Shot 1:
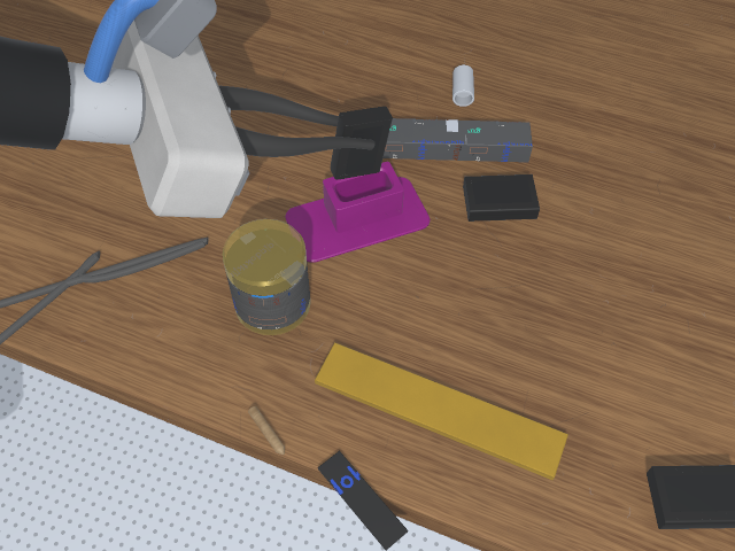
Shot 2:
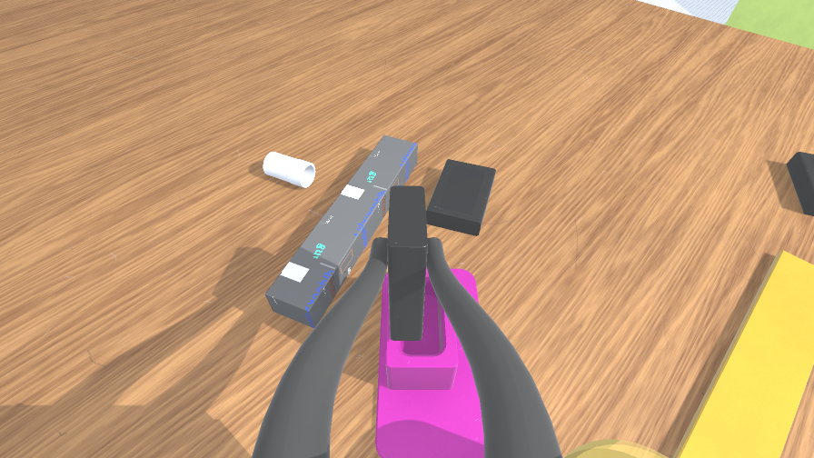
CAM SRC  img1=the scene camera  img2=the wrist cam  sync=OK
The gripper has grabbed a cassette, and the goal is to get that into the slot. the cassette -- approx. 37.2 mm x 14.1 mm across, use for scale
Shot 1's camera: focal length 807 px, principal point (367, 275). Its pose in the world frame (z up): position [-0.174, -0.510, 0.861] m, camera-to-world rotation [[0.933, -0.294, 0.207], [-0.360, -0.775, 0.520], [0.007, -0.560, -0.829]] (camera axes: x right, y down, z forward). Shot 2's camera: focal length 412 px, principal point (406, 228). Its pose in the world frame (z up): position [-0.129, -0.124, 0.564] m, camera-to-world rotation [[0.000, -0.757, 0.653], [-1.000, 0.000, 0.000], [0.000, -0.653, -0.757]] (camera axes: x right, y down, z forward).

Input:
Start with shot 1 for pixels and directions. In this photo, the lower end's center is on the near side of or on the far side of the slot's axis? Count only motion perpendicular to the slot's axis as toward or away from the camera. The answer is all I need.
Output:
far side
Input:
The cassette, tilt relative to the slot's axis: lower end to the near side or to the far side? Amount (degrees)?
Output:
near side, 3°
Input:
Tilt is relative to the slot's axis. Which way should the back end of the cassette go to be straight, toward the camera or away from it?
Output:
Toward the camera, by 3°.
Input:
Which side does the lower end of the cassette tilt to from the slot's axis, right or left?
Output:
left
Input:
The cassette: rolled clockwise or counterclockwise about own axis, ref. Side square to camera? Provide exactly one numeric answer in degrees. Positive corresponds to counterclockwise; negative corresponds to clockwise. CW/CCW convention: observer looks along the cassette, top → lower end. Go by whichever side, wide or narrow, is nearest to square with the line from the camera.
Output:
29
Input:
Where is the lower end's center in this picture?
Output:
(354, 169)
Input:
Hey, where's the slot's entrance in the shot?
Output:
(363, 185)
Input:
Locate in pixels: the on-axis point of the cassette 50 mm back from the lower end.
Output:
(364, 121)
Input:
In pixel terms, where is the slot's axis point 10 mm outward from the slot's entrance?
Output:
(363, 176)
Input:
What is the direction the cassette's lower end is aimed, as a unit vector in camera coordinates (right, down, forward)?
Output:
[-0.16, 0.59, 0.79]
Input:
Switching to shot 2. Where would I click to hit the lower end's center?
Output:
(406, 306)
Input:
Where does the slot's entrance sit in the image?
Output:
(420, 311)
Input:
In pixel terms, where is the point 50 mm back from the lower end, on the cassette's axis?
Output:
(407, 224)
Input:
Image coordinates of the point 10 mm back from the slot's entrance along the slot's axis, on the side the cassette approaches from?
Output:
(421, 300)
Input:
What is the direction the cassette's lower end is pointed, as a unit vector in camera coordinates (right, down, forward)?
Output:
[-0.01, 0.76, 0.65]
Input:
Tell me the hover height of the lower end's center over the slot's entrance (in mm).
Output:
11.6 mm
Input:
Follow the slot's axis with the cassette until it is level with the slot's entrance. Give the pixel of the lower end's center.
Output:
(406, 319)
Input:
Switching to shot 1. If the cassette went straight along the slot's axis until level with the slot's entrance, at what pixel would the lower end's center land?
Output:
(355, 179)
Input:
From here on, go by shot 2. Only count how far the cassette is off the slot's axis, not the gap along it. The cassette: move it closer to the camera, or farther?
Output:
Farther
